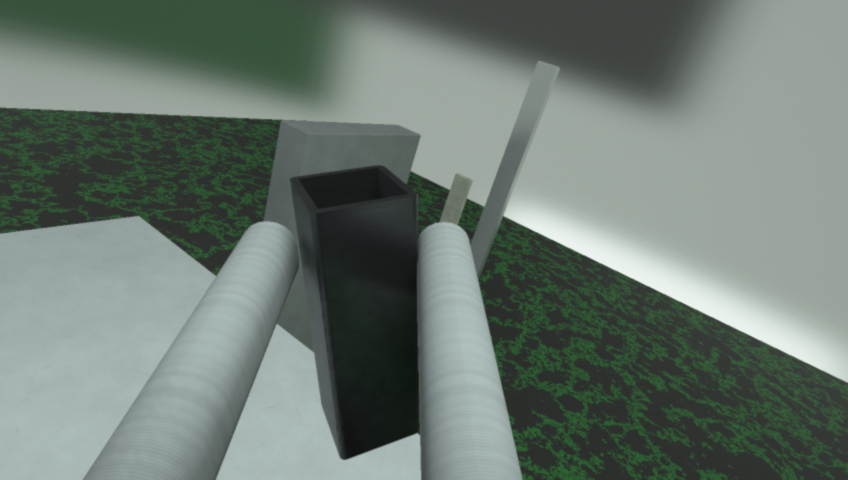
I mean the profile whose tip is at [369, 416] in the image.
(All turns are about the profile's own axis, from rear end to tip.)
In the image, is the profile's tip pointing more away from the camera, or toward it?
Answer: Away
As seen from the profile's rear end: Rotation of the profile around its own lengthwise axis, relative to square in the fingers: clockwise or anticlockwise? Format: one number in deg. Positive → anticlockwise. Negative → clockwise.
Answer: +23.2
